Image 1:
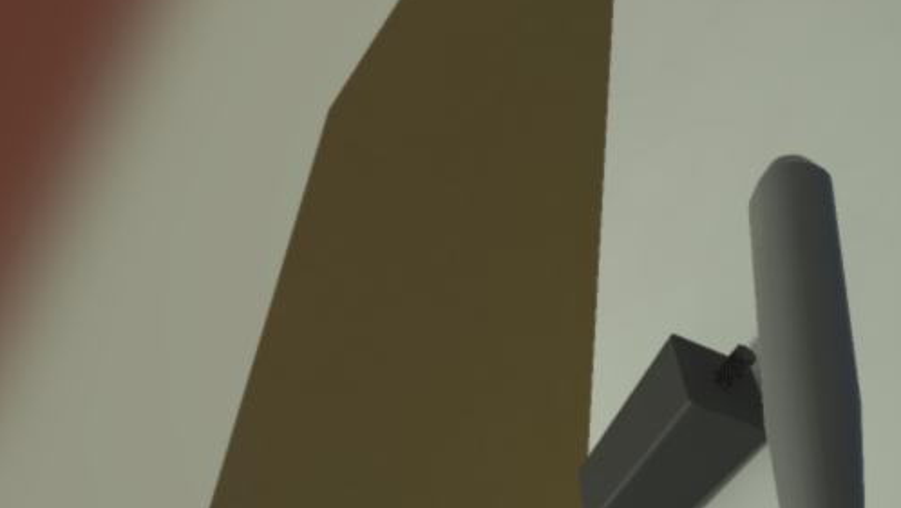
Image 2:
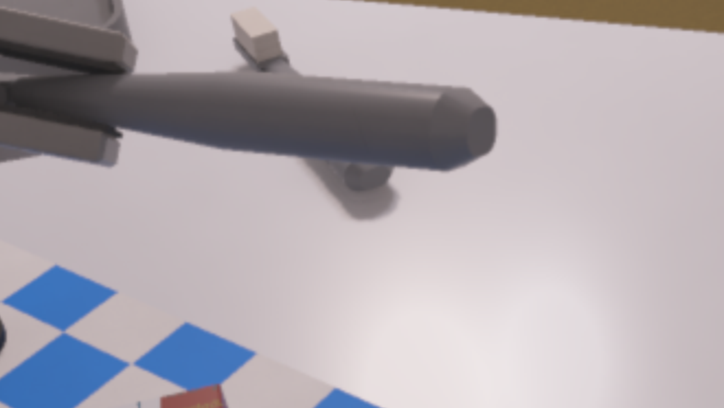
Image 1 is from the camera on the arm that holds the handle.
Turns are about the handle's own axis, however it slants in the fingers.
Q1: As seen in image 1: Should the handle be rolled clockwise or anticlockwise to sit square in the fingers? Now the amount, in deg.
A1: anticlockwise, 17°
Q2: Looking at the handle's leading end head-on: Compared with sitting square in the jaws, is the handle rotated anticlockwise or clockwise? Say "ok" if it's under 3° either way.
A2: anticlockwise
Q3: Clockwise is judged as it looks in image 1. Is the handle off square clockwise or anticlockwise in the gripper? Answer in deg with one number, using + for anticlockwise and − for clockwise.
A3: -17
